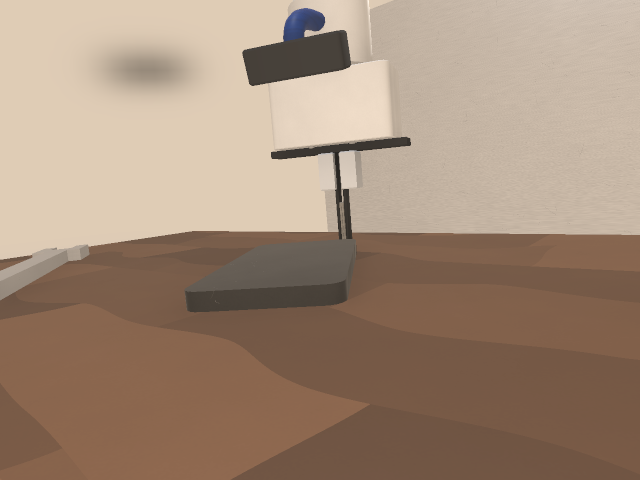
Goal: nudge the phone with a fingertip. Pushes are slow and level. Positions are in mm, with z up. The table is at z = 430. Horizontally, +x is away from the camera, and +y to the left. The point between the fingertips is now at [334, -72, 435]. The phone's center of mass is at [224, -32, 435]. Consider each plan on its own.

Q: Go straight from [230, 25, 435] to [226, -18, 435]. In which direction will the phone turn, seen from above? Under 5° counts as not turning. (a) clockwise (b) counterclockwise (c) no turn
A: c

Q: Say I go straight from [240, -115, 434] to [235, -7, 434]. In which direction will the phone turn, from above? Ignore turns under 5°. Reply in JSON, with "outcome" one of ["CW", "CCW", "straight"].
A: {"outcome": "CCW"}

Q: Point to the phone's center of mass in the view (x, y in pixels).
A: [290, 266]

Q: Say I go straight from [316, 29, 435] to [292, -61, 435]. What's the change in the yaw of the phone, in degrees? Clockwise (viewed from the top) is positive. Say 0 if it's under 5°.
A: 28

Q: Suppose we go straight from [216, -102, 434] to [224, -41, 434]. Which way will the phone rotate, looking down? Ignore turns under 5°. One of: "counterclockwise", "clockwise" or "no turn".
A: no turn

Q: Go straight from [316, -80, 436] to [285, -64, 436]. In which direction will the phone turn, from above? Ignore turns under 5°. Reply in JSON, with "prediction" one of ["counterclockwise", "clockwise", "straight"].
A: {"prediction": "straight"}

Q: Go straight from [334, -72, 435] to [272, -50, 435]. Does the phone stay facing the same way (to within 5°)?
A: Yes

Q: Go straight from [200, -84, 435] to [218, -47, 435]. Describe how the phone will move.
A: It slides along with almost no turn.

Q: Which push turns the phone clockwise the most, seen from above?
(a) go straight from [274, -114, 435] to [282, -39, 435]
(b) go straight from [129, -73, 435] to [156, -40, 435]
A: (b)
